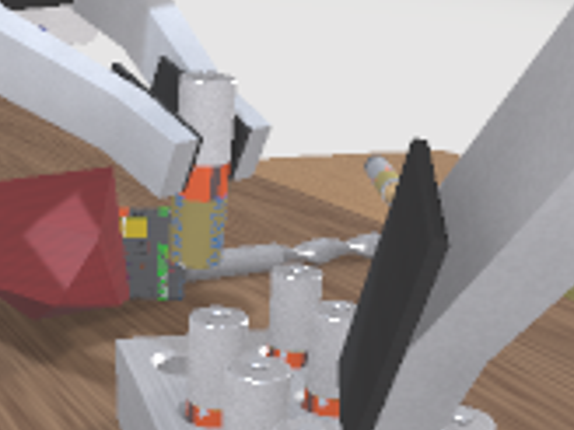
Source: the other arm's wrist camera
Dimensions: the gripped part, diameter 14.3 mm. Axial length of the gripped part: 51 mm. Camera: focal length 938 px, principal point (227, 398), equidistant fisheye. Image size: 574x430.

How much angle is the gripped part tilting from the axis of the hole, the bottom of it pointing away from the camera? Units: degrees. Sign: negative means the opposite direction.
+4
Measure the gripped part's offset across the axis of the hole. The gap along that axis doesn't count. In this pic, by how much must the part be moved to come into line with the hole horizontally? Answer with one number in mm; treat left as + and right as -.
+1.7 mm
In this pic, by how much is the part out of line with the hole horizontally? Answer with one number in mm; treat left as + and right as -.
-1.7 mm
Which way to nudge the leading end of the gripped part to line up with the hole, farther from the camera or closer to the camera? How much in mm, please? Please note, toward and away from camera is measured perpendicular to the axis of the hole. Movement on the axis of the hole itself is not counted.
Can't tell exactly from this view: probably between 4.0 mm closer and 7.0 mm farther. A closer look or another angle would help.
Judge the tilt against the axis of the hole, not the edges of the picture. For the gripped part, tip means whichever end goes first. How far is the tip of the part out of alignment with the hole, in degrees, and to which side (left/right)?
2 degrees, left
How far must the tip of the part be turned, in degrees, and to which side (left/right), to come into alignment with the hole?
2 degrees, right
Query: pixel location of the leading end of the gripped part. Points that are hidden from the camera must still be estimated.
(195, 260)
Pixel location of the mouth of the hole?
(185, 362)
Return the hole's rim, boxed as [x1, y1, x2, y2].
[157, 351, 214, 373]
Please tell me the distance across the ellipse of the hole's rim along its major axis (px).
57
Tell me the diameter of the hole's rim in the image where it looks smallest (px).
22
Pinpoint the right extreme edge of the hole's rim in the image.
(214, 363)
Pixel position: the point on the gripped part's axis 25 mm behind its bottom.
(201, 170)
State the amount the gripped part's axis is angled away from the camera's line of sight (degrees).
69
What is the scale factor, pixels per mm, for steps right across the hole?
3.6
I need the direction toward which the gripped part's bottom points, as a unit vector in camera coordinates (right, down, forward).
[-0.08, 0.87, 0.49]
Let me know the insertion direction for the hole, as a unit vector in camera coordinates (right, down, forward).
[-0.04, 0.90, 0.43]
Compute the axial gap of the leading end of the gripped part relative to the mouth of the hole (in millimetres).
30.2
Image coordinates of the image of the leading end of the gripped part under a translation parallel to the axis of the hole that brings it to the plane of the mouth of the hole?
(191, 363)
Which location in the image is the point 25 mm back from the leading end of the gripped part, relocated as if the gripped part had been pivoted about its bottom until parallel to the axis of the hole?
(198, 169)
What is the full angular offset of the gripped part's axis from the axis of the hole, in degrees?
4
